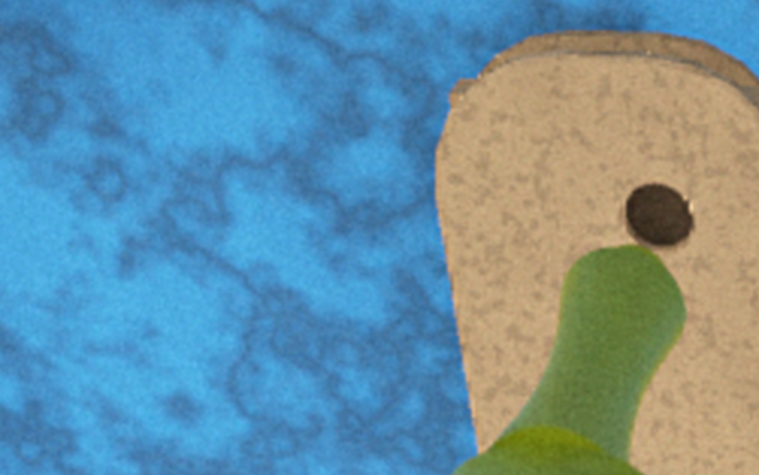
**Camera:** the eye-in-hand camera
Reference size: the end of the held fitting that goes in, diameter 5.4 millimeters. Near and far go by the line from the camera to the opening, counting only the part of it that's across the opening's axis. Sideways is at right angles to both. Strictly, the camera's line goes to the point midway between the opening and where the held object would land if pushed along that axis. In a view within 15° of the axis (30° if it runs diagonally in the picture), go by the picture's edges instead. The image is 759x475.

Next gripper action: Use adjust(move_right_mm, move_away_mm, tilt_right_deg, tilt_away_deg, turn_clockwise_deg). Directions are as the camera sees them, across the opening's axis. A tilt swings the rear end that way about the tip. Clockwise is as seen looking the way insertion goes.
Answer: adjust(0.0, 0.1, 0, 0, 0)
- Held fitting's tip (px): (634, 277)
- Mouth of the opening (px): (657, 219)
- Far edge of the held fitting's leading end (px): (623, 308)
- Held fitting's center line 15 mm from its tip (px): (602, 362)
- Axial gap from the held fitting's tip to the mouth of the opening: 12.5 mm
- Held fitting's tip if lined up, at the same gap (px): (634, 279)
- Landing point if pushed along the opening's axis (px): (657, 218)
